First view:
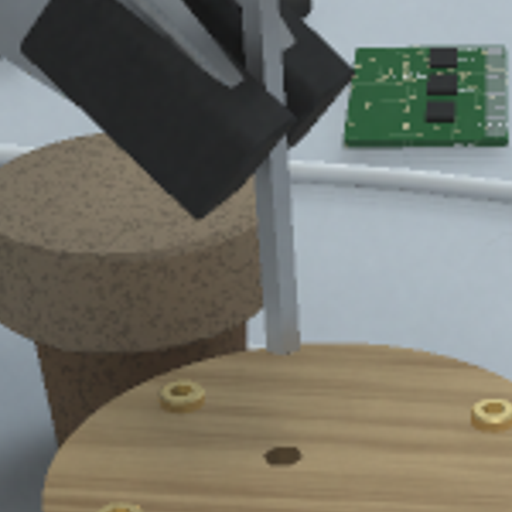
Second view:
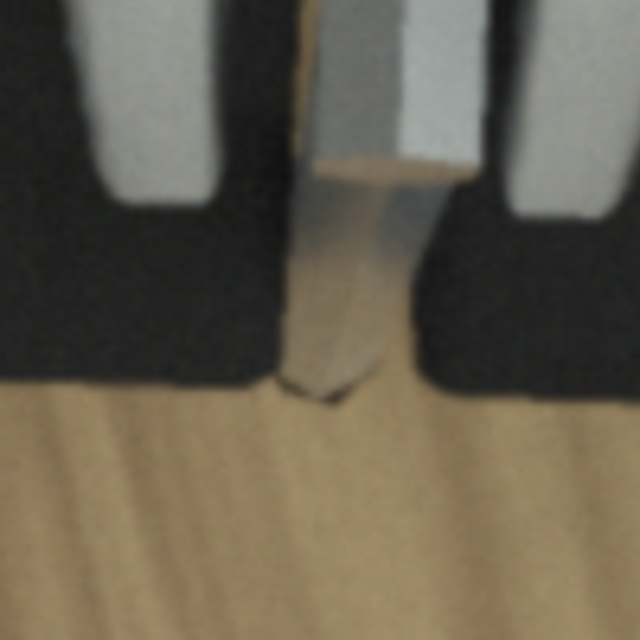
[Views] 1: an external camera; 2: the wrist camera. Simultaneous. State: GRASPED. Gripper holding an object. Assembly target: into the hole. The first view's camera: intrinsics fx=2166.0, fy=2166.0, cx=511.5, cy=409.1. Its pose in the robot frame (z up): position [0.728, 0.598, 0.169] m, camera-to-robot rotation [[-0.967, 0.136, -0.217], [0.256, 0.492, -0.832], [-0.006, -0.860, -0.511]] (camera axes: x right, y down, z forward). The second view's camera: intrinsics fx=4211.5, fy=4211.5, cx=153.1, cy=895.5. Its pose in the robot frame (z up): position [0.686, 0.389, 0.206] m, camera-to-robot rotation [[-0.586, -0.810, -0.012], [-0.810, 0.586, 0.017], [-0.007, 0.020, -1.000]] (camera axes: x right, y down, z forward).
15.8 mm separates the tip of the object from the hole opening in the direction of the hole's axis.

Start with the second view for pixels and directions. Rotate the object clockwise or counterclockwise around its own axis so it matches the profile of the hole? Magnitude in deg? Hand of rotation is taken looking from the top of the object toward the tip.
Counterclockwise, 16°
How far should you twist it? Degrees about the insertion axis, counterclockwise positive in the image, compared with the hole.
+16
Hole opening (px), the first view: [283, 456]
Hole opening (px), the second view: [322, 348]
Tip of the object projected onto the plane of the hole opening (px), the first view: [291, 460]
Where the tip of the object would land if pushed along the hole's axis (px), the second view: [308, 382]
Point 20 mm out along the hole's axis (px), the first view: [272, 312]
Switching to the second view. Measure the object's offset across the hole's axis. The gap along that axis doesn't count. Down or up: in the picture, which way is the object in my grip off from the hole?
down
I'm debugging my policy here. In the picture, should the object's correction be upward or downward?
Upward
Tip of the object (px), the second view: [320, 340]
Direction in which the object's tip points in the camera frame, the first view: [0.01, 0.86, 0.51]
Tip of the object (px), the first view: [283, 347]
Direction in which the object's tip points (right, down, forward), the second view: [0.01, -0.02, 1.00]
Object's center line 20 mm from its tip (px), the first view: [273, 194]
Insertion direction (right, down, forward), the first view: [0.01, 0.86, 0.51]
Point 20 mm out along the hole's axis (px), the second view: [340, 289]
